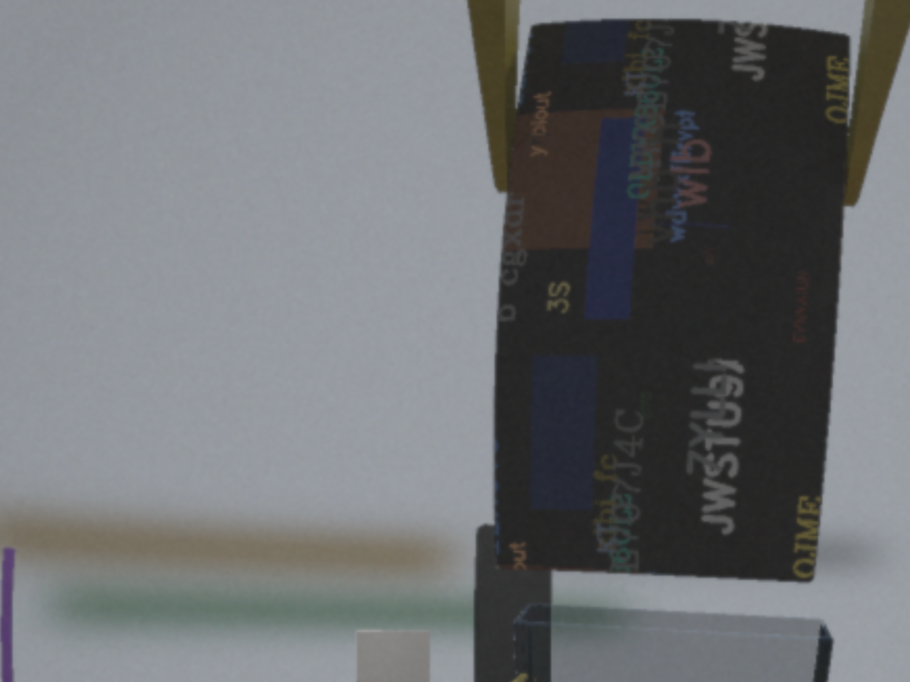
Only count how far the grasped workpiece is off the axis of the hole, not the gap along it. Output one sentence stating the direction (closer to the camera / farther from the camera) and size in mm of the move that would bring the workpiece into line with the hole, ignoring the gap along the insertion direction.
Move it 4.4 mm farther from the camera.

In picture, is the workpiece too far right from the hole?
No
